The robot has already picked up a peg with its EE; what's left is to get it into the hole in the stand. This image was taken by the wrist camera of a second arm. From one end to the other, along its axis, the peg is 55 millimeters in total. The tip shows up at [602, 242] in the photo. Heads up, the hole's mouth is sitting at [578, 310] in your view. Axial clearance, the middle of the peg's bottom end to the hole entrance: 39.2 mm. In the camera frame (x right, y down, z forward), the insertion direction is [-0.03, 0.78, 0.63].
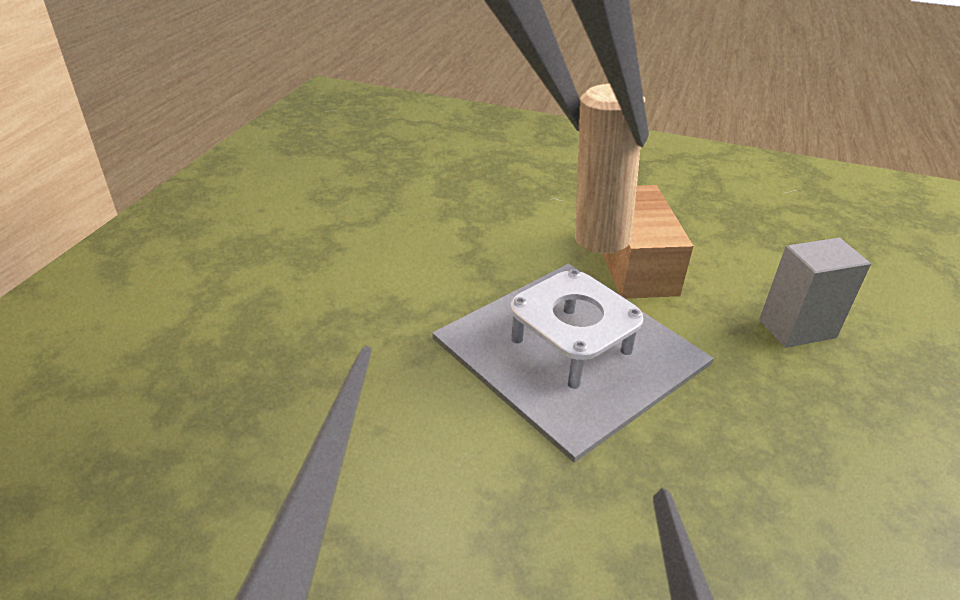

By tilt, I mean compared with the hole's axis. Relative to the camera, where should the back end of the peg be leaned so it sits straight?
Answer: Toward the camera
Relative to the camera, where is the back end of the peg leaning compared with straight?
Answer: Away from the camera
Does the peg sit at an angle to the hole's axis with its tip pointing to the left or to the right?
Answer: Right
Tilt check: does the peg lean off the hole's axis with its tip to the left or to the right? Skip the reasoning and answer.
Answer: Right
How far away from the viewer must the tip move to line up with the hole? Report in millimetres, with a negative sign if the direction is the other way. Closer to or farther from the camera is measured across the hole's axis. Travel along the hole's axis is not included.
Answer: 8
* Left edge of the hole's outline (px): [552, 306]
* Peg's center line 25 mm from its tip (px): [607, 178]
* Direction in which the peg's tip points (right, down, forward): [0.04, 0.81, 0.58]
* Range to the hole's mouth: 28.8 cm
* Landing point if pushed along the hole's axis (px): [589, 324]
